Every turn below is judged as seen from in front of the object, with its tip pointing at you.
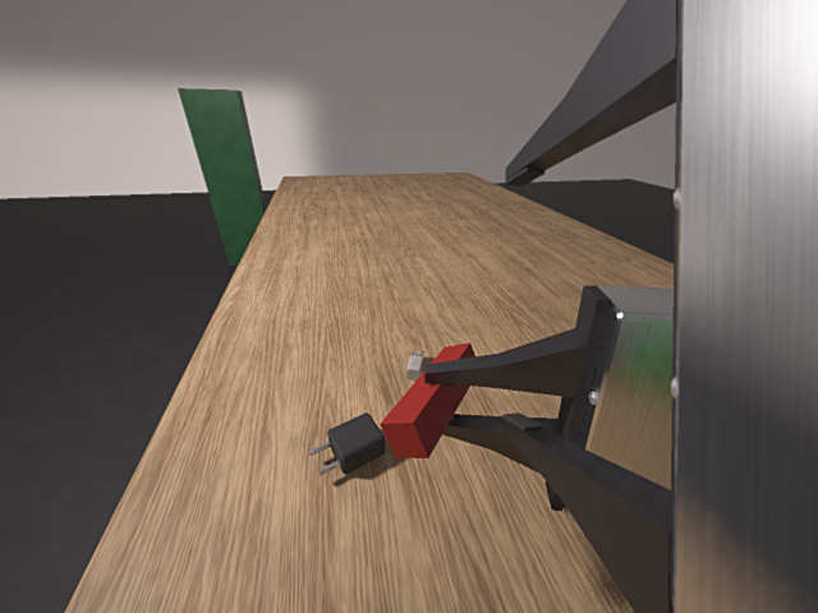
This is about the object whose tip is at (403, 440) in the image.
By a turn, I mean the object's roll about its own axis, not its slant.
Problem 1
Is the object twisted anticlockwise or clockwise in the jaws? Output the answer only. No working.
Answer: anticlockwise

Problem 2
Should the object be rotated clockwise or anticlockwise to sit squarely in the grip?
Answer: clockwise
